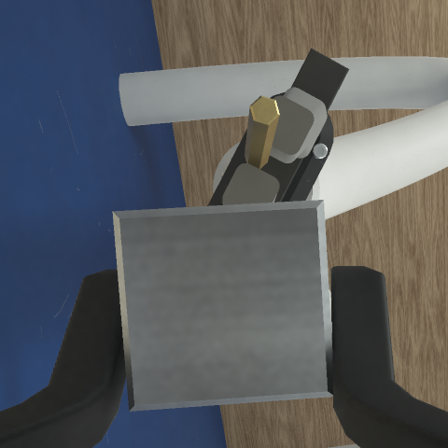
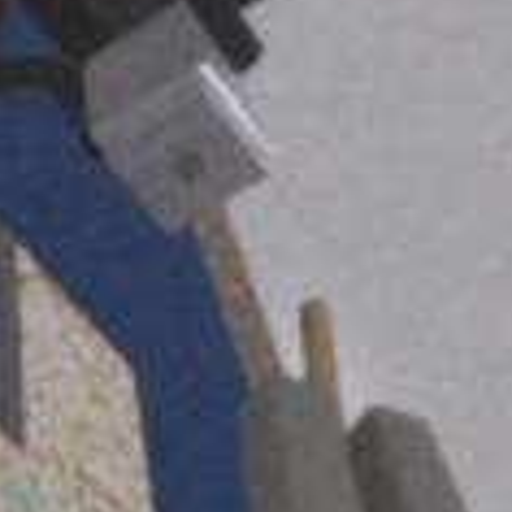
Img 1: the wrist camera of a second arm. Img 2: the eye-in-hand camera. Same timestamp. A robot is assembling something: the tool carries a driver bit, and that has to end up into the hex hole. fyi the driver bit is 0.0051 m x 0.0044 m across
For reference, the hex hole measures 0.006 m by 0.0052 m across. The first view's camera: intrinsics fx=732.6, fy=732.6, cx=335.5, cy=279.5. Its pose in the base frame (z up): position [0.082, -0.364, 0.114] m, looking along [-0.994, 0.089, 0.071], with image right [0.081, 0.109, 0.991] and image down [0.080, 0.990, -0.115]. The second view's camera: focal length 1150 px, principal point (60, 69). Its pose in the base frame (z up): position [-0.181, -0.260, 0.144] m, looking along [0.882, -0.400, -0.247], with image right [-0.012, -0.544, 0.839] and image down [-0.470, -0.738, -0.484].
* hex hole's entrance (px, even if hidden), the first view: (243, 280)
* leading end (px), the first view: (264, 109)
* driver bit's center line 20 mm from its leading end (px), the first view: (259, 140)
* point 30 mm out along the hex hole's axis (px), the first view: (252, 267)
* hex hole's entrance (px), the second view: (187, 167)
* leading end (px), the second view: (314, 309)
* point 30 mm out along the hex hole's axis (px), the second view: (214, 287)
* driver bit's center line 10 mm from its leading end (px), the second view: (318, 349)
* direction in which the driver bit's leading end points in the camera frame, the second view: [0.13, -0.41, 0.90]
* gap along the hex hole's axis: 12.0 mm
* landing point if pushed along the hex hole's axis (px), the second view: (298, 262)
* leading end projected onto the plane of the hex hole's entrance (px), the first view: (262, 97)
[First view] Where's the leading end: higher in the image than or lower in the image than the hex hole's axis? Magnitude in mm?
27.1 mm higher
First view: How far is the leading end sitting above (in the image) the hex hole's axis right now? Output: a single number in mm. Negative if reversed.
27.1
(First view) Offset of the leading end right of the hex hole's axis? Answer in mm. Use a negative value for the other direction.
3.1
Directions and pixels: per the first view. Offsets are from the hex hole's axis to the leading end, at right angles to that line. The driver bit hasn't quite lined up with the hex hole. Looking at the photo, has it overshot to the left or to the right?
It has overshot to the right.
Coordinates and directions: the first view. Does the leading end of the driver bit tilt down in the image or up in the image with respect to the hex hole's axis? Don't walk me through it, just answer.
up
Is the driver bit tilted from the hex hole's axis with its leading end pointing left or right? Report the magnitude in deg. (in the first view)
5° right
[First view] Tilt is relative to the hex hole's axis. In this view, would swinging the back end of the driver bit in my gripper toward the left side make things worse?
Yes
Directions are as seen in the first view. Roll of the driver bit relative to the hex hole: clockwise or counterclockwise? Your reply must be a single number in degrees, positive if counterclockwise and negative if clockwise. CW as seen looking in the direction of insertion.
19
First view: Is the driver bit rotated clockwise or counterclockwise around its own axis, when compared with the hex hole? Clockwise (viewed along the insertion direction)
counterclockwise
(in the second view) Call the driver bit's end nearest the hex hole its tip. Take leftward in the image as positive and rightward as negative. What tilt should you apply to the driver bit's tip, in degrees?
7°
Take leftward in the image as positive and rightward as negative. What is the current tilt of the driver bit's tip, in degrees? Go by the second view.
-7°
